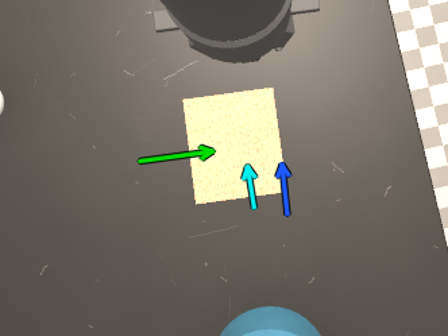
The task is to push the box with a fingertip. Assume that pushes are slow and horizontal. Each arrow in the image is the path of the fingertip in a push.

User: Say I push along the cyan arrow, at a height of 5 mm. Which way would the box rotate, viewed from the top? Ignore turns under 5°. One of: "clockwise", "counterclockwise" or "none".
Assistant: none
